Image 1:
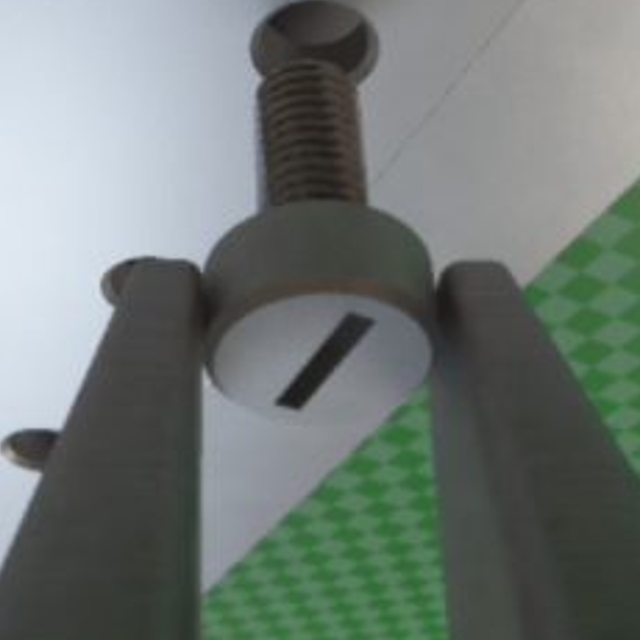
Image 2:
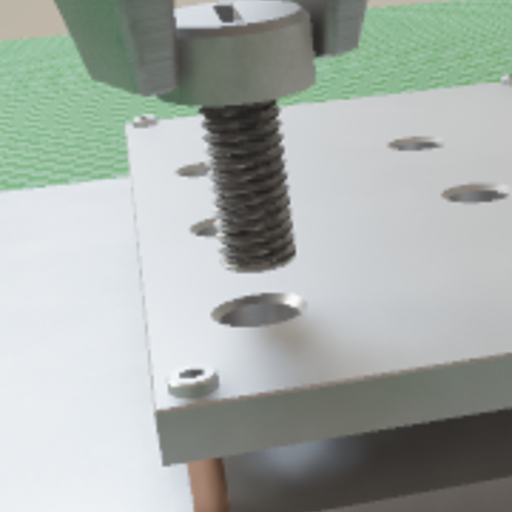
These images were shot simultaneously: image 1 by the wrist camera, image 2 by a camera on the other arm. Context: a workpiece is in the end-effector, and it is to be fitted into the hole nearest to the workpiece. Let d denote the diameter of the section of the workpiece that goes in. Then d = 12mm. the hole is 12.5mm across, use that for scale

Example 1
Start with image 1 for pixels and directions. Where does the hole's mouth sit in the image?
(314, 50)
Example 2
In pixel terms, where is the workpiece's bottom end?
(306, 99)
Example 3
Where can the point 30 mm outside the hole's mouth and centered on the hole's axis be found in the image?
(318, 254)
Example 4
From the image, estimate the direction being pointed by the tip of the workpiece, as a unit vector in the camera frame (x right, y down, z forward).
[-0.05, -0.80, 0.60]
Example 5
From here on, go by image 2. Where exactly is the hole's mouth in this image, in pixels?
(259, 309)
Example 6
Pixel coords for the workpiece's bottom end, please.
(258, 259)
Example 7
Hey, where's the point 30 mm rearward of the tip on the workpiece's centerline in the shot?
(233, 62)
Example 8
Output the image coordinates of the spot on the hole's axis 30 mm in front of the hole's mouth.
(235, 115)
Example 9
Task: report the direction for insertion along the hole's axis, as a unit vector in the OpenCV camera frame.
[0.07, 0.93, 0.37]
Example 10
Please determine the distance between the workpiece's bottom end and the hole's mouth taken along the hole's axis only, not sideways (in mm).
7.7 mm
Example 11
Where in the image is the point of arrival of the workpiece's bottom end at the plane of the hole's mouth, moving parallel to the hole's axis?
(264, 307)
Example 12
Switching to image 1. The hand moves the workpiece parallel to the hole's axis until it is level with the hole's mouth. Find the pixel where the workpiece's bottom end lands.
(305, 51)
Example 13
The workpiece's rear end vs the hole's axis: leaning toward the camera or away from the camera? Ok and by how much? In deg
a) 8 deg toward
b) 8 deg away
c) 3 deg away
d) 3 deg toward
d
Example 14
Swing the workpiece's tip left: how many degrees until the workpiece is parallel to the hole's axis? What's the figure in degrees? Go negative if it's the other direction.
-2
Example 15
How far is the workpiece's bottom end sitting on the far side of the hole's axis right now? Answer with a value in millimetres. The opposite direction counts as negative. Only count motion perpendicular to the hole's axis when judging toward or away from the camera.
0.1
